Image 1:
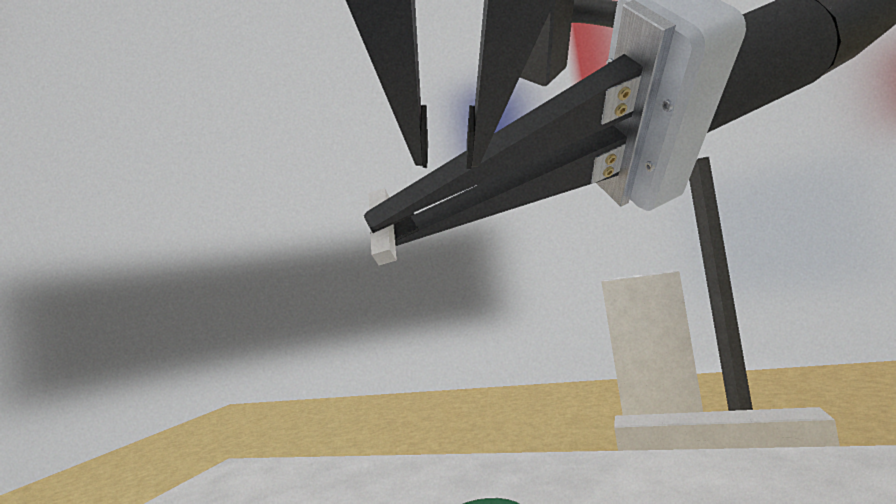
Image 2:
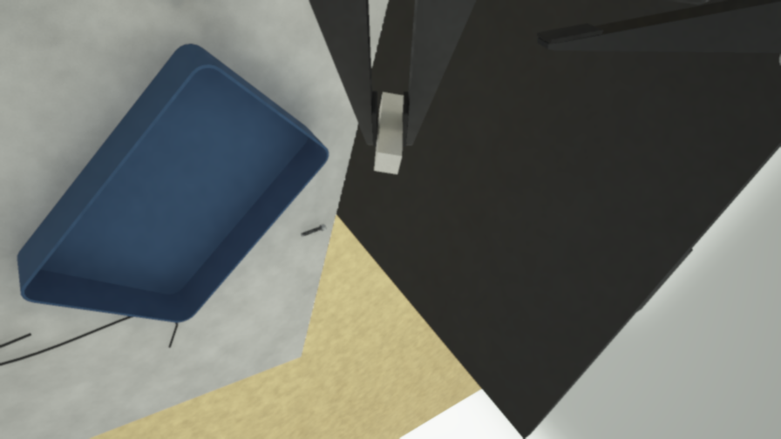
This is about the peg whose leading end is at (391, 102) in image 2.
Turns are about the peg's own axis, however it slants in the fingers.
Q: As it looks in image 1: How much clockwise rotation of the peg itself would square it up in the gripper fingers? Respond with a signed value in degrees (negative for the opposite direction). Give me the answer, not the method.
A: +9

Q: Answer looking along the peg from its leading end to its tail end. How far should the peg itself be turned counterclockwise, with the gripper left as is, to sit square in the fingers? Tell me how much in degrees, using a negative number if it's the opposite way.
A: -9
